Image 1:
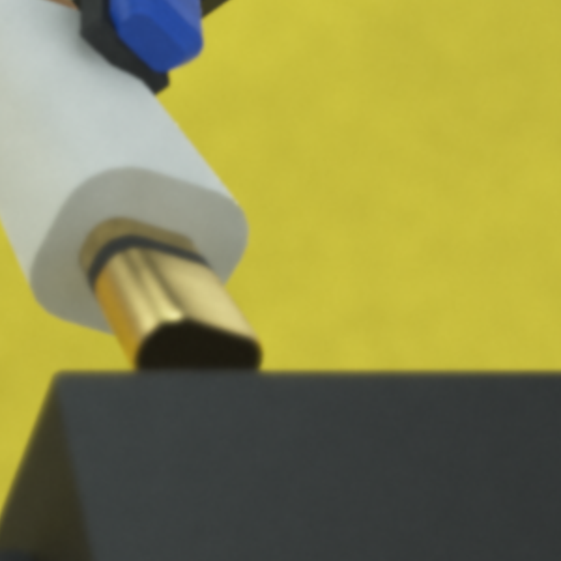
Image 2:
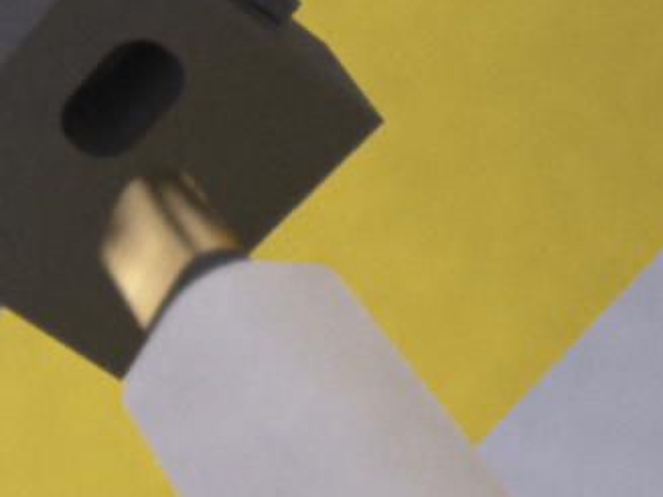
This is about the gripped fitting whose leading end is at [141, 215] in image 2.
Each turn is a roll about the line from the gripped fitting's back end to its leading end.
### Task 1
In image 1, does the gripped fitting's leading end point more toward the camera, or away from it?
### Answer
toward
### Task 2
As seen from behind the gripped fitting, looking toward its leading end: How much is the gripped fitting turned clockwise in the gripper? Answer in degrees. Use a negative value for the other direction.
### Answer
21
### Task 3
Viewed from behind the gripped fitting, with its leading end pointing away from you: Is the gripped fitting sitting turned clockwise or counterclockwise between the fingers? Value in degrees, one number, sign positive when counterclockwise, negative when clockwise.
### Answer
-21
